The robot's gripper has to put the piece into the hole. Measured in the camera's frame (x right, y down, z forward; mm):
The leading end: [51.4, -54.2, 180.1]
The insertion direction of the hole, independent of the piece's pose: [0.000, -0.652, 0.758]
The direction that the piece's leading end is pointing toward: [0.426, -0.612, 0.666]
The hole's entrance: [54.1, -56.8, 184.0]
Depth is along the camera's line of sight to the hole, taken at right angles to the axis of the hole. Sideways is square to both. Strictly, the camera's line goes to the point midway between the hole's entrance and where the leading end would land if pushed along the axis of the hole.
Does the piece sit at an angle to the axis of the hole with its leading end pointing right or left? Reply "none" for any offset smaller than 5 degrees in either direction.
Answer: right
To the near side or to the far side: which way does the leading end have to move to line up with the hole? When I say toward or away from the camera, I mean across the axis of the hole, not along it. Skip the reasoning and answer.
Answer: far side
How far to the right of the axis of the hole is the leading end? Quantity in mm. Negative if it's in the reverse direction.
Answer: -1.9
